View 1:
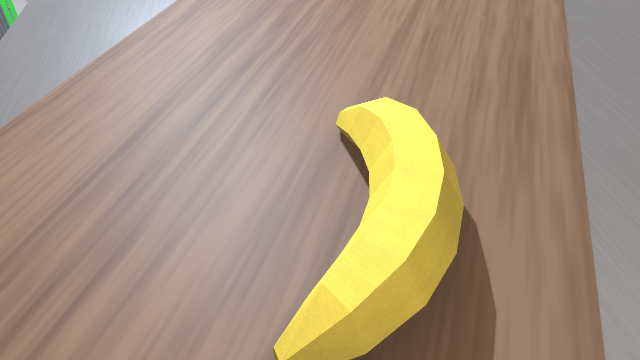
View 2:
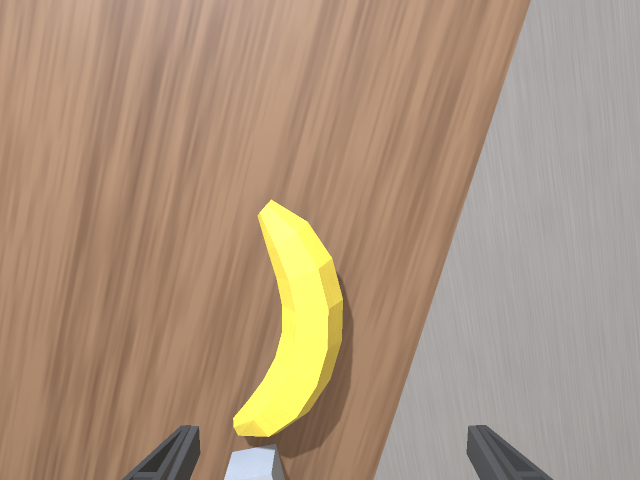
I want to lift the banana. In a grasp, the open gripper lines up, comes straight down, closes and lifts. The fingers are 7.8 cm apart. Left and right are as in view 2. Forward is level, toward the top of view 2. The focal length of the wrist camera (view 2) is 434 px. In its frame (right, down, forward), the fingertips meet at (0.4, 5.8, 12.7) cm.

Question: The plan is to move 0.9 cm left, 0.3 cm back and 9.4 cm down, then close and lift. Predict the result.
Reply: It's held firmly, and lifts cleanly.

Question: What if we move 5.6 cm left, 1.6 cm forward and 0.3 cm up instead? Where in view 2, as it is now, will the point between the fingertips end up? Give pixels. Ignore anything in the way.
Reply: (132, 393)

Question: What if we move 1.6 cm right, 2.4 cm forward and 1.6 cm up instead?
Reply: (401, 393)
